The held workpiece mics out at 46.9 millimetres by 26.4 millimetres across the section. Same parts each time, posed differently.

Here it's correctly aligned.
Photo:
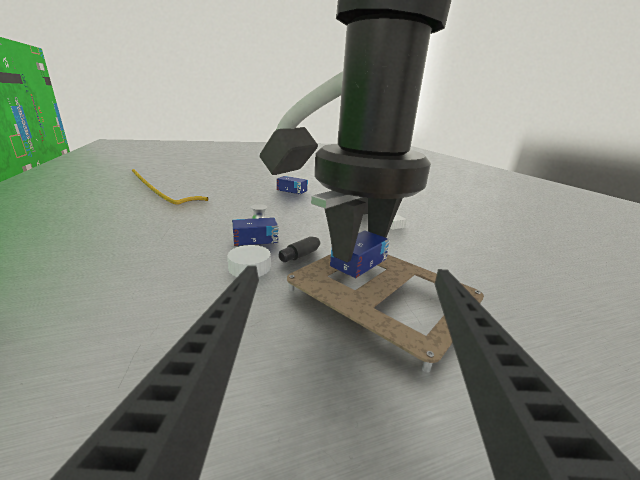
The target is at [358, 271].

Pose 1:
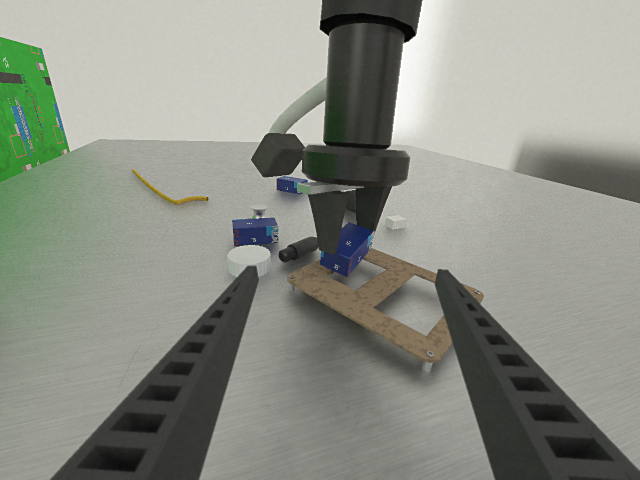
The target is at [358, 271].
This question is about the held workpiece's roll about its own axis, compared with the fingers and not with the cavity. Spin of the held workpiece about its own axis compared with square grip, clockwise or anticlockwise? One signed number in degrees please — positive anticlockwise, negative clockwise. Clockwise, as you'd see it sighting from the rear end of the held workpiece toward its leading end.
11.4

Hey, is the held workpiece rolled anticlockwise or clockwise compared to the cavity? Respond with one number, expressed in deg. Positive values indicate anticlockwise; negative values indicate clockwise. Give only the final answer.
9.9

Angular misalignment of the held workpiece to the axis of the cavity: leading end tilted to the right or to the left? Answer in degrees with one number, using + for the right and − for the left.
-1.9

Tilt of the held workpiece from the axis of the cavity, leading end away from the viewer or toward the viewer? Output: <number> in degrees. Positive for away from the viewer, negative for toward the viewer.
11.7

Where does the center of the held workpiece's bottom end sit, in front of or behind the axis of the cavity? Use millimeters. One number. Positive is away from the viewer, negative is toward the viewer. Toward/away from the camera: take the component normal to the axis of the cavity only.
8.0

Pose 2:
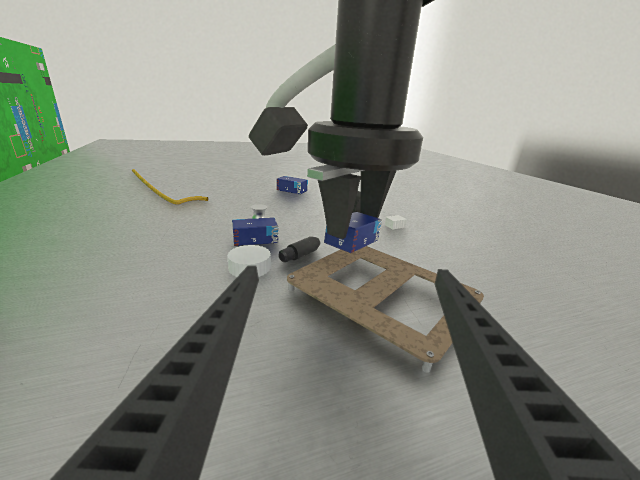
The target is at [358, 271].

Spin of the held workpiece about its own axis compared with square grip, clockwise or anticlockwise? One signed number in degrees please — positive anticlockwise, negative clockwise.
0.8

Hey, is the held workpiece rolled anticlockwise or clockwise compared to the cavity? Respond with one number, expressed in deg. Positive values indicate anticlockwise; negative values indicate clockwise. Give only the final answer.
4.7

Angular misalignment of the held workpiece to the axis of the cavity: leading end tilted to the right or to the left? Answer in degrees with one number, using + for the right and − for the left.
-3.4

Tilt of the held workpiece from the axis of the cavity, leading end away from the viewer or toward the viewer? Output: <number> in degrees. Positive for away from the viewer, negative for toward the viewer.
-4.8

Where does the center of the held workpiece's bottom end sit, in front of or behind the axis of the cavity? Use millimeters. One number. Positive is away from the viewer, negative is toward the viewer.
5.6

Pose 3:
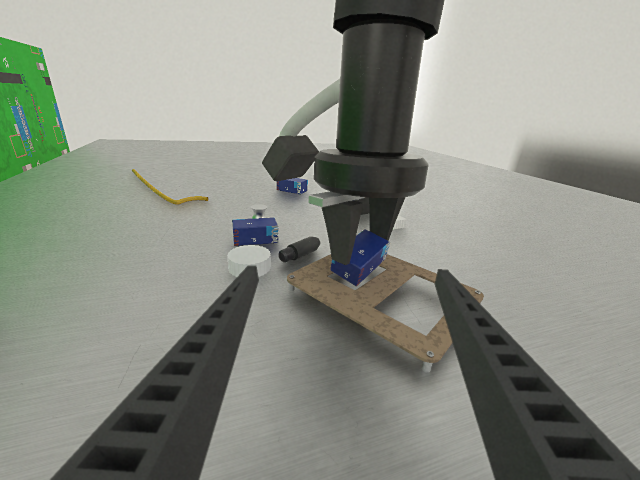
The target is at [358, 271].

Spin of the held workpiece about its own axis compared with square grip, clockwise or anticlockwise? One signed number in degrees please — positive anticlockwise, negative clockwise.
6.7

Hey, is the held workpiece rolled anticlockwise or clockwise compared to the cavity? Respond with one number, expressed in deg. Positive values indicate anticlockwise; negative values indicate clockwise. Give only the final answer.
3.4

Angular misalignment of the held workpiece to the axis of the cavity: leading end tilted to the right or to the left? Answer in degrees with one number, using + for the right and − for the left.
-4.7

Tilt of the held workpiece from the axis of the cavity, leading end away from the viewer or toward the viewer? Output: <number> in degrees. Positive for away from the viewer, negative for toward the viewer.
13.0

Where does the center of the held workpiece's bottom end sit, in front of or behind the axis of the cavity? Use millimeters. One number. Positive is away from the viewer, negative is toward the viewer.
0.2

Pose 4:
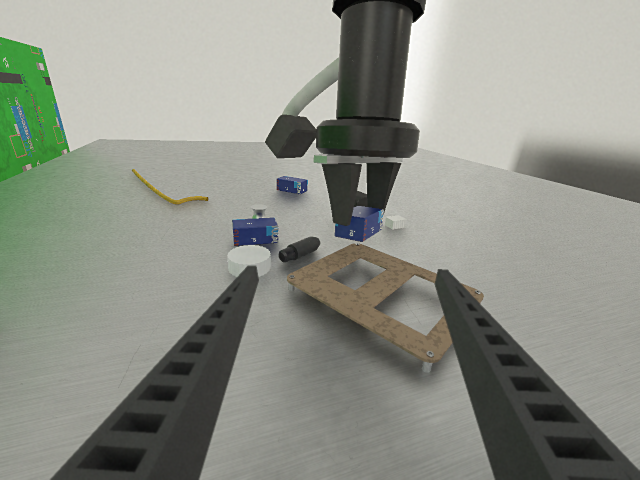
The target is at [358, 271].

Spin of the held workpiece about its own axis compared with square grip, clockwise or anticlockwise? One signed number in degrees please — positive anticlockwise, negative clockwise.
11.2

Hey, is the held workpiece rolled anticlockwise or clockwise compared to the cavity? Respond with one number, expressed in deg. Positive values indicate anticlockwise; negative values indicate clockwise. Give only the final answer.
11.2

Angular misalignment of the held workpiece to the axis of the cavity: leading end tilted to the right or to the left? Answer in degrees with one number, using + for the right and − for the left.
2.2

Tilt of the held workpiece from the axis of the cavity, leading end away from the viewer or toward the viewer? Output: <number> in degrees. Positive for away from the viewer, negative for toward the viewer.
-6.9

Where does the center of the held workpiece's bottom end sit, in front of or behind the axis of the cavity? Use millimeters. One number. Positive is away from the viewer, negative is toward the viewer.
24.7

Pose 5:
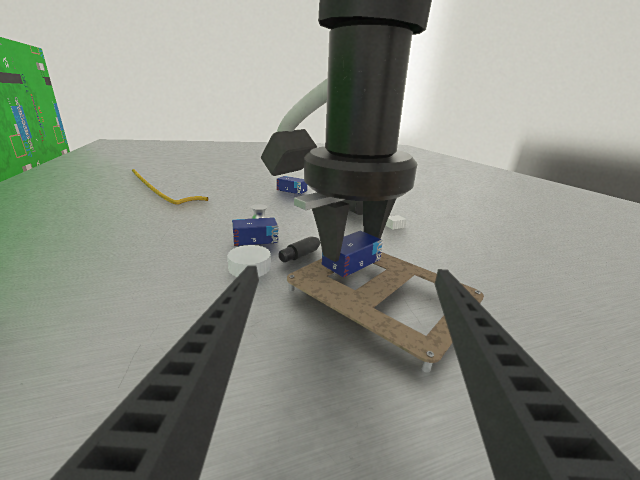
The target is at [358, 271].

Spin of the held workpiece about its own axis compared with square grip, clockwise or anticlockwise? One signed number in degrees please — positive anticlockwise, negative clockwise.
0.0

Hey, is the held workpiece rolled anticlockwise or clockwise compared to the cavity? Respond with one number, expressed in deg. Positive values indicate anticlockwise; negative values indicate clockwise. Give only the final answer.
-6.8

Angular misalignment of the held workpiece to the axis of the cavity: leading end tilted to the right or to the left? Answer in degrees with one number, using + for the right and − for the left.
1.5

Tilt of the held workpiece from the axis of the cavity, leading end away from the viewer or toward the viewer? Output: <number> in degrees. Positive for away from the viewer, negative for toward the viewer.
1.4

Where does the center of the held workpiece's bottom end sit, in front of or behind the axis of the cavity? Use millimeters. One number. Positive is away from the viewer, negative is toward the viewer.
3.6
